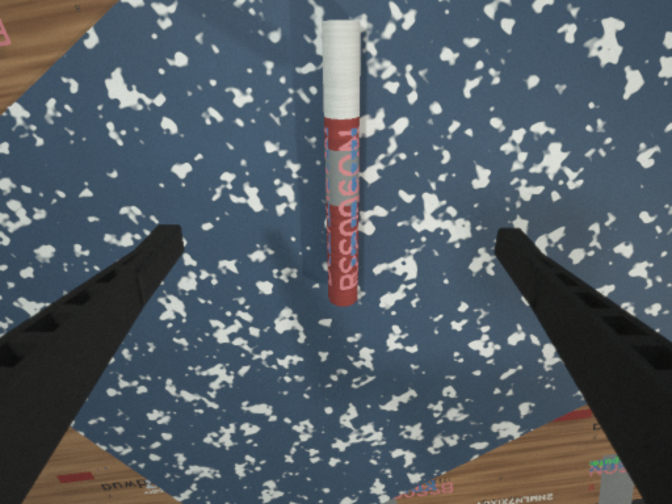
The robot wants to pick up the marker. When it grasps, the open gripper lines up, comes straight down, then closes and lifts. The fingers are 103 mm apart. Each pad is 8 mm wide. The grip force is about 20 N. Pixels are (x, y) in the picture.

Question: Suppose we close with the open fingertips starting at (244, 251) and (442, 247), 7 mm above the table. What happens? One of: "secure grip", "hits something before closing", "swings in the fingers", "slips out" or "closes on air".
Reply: secure grip
